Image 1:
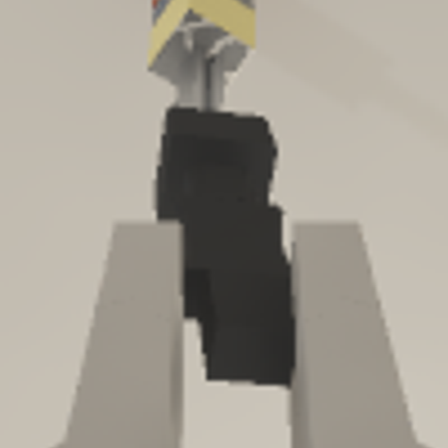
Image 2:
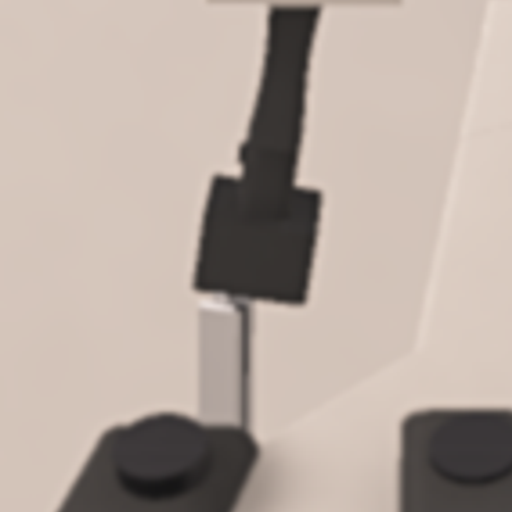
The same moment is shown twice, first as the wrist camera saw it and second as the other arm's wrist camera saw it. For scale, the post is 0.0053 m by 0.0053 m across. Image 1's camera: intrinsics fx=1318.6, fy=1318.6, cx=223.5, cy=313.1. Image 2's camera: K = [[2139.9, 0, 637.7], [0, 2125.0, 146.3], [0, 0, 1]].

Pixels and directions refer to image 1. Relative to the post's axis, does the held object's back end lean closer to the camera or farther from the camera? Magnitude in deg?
7° closer

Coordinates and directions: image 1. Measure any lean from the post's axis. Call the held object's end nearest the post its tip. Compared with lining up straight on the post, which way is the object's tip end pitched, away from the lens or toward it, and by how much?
Away from the lens, 7°

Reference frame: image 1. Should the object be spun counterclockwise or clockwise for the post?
Clockwise

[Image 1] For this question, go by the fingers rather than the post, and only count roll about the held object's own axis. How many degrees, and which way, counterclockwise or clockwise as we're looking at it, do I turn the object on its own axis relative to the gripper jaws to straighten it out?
9 degrees counterclockwise

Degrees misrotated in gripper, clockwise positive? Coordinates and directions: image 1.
+9°

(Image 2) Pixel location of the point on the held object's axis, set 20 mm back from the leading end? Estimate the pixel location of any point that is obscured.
(275, 131)

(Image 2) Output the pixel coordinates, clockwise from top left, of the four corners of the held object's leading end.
(202, 244), (312, 260), (305, 309), (190, 292)

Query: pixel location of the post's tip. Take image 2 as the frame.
(227, 298)

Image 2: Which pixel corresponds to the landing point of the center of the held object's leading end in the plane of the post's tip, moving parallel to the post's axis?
(252, 303)

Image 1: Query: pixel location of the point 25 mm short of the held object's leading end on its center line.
(228, 239)

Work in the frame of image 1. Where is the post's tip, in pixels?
(196, 163)

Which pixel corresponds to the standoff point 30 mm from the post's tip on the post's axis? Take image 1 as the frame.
(191, 285)

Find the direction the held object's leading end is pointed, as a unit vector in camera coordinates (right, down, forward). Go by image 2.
[-0.20, 0.91, 0.35]

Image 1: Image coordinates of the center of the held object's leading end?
(210, 158)

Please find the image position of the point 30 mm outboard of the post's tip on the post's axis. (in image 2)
(230, 72)

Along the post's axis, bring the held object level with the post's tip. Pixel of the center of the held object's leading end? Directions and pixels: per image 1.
(210, 144)

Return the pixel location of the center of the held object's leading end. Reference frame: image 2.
(253, 276)

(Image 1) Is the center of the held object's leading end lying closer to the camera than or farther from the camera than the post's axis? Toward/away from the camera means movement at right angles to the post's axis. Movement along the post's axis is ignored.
Closer

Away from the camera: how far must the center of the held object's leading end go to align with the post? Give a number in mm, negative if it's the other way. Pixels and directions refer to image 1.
3
